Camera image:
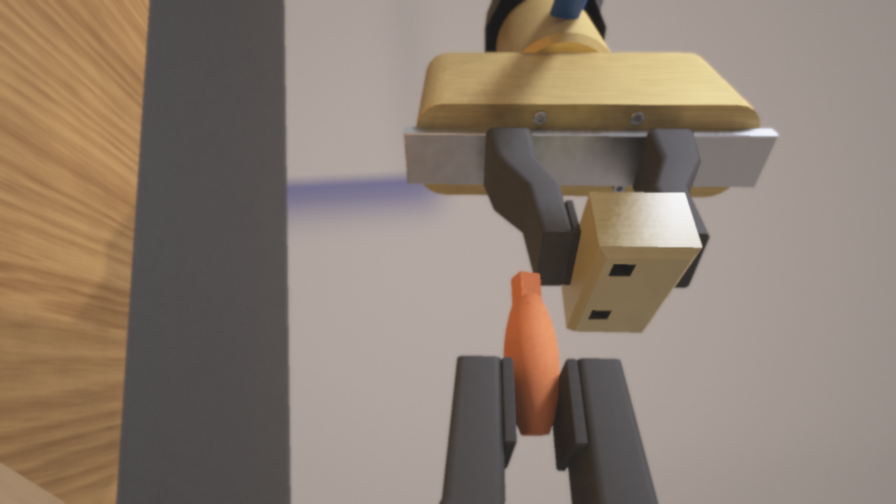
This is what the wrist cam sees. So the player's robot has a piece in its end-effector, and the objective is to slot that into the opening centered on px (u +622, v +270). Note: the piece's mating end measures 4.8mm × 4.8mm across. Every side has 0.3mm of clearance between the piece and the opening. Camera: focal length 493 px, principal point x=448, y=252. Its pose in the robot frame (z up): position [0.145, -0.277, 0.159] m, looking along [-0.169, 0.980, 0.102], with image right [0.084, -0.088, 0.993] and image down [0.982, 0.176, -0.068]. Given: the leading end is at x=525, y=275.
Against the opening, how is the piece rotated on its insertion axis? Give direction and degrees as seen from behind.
Clockwise 20°
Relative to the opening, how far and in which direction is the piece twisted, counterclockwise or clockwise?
It's twisted 20° clockwise.
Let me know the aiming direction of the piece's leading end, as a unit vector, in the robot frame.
[-0.96, 0.26, 0.11]
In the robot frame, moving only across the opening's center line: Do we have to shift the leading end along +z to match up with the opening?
yes
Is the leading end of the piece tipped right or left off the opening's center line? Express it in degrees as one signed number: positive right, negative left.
1
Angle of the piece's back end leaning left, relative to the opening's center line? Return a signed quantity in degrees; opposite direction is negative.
1
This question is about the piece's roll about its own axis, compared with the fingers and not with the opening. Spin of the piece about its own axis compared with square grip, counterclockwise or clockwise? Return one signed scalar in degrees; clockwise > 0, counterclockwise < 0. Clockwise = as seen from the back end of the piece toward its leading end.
20
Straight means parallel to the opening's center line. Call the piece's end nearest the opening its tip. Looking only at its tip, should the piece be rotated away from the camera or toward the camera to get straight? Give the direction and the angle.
Away from the camera, 10°
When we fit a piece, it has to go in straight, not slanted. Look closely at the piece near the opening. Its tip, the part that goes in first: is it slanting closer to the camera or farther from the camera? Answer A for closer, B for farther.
A
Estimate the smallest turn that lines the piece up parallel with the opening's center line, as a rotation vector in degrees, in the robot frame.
[-1, 2, -10]
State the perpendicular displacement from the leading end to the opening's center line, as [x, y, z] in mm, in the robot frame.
[5.8, 3.8, 24.8]
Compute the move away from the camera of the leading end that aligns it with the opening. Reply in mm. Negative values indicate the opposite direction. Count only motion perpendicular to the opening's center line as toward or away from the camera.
13.6
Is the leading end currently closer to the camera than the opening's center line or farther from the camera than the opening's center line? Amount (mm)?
closer, 13.6 mm
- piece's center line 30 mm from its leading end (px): x=533, y=415
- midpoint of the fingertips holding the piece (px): x=532, y=377
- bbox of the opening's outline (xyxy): [607, 264, 636, 276]
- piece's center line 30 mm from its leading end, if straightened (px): x=534, y=409
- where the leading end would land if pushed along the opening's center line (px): x=523, y=251
